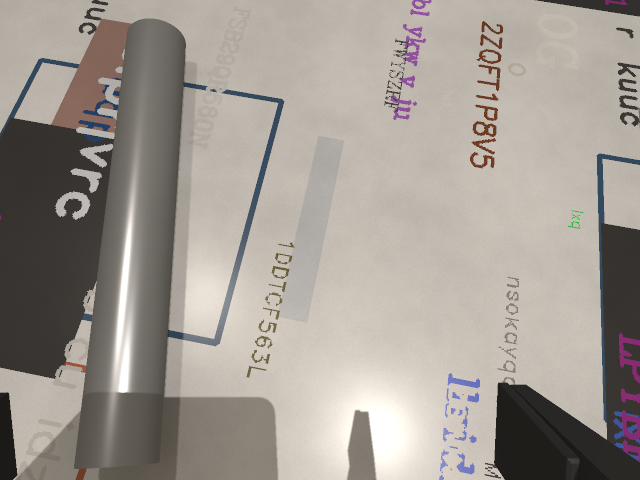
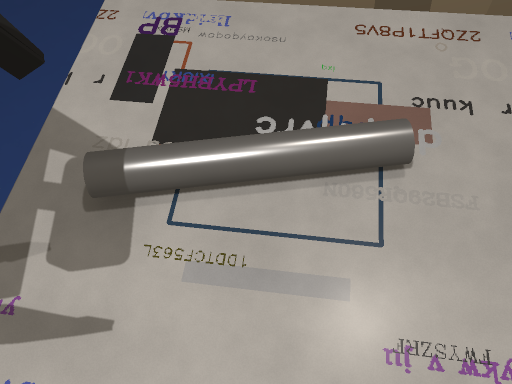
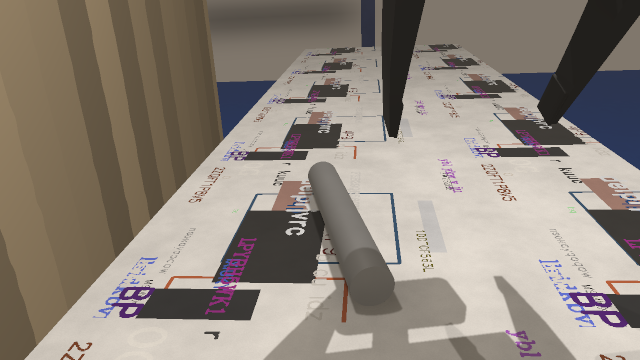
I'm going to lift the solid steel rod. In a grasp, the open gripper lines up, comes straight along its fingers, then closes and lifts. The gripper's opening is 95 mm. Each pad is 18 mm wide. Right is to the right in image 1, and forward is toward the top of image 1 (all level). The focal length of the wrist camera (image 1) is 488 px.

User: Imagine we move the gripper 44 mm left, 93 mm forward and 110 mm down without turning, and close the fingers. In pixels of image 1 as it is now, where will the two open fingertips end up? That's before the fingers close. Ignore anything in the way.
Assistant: (95, 222) and (296, 220)

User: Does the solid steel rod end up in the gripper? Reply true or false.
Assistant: true

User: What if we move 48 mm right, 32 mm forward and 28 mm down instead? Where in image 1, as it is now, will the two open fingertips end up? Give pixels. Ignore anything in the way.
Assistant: (274, 309) and (613, 303)
